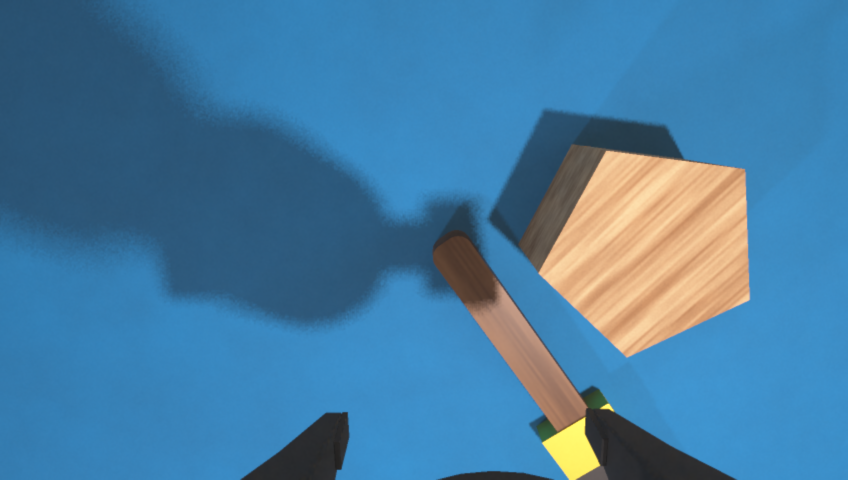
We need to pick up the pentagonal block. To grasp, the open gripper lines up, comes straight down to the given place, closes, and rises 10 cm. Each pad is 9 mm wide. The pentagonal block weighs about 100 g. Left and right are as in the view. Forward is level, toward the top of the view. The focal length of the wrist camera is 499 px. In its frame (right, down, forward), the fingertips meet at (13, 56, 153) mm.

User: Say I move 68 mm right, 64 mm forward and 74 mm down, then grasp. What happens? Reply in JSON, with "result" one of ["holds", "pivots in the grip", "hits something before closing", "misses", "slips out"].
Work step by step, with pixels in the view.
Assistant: Open fingertips: (532, 185) and (705, 181)
Their height above the table: 9 mm
Way in: clear.
The fingers overlap it by 34 mm from their tips.
Width at the pads: 61 mm
Once gripped, the pads press on it about 20° from head-on.
Weight: about 100 g
Center of mass: (629, 239), 21 mm horizontally from the middle of where it's gripped
The pads can hold that.
Answer: {"result": "holds"}

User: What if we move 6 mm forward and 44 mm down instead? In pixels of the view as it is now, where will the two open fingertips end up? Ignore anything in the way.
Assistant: (365, 344) and (551, 341)

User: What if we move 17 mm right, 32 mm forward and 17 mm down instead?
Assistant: (407, 306) and (630, 301)

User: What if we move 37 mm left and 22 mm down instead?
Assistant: (251, 386) and (457, 383)

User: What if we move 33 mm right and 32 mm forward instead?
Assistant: (459, 328) and (708, 324)

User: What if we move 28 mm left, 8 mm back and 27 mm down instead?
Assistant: (283, 398) and (482, 395)

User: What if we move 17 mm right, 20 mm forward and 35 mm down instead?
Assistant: (407, 319) and (605, 316)

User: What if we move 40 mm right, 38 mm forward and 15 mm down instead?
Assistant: (476, 290) and (705, 286)

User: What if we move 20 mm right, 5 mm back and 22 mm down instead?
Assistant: (414, 398) and (620, 395)
